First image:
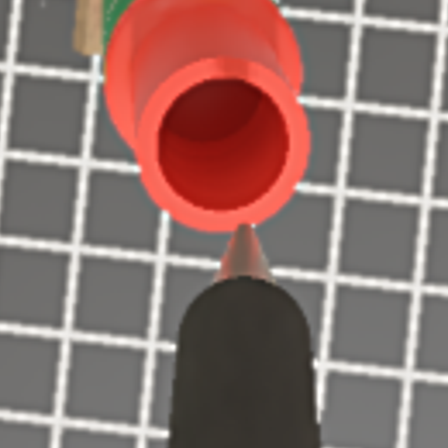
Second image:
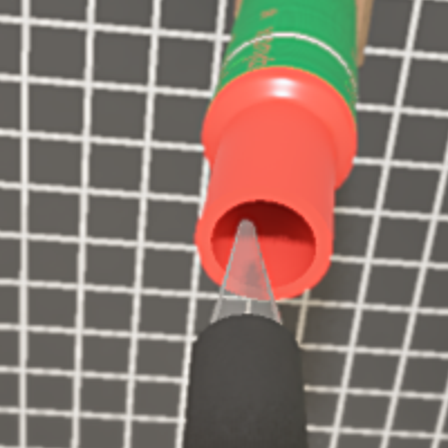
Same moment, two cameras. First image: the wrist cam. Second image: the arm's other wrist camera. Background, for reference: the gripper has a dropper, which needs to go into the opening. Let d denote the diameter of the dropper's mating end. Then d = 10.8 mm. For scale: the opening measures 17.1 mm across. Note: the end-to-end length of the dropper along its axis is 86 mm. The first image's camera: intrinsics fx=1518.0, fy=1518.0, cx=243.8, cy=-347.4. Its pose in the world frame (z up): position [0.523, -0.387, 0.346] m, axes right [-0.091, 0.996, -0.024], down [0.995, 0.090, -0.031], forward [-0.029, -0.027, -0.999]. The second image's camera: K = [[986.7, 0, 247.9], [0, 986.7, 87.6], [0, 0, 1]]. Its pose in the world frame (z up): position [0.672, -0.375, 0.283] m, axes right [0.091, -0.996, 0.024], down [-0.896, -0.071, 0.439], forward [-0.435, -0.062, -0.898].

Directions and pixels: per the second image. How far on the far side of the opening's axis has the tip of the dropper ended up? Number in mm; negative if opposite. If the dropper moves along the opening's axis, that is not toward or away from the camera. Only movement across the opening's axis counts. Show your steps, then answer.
The second image: tip at (246,226), opening at (263,244)
The first image: tip at (244,230), opening at (222,144)
Let g be the gap along the axis, d the offset away from the second image's camera, and s the offset to the right in the second image
s ≈ -3.1 mm
In the second image it looks -2.3 mm out along the axis: 0.57 g + 0.82 d + 0.01 s = -2.3
In the first image it looks 10.4 mm out along the axis: 0.3 g - 0.87 d - 0.38 s = 10.4
Solving: g = 7.5 mm, d = -8.0 mm
So: -8.0
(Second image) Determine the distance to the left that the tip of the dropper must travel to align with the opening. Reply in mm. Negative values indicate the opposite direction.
-3.1
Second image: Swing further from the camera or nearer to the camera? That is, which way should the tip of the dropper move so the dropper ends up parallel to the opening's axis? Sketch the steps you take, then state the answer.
If it were straight, the dropper would be seen about 34° from end-on
It's seen about 32° from end-on
Its rear end leans 34 - 32 = 2° nearer to the camera, so its tip points further from the camera
So: nearer
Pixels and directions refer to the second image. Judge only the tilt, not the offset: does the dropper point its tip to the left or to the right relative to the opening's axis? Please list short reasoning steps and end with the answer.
Tip at (246,226)
30 mm back along its center line: (246,357)
If it were straight, that would be at (221,360)
The difference has a component of 23.4 px to the right
At about 8.1 px/mm, that's 23.4 / 8.1 = 2.9 mm
Its rear end leans asin(2.9 / 30) = 6° that way, so its tip points to the left
So: left
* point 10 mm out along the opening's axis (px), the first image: (230,169)
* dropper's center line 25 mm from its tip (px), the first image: (244,320)
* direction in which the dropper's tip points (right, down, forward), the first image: [0.00, 0.00, 1.00]
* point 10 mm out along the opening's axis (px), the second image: (257,282)
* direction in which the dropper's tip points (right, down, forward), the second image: [0.00, -0.41, 0.91]
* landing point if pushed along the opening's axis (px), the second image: (251,200)
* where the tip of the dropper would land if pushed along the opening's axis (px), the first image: (238,209)
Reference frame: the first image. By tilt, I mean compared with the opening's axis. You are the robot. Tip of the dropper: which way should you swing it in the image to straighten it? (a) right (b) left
b
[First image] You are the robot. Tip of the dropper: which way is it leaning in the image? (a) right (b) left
a
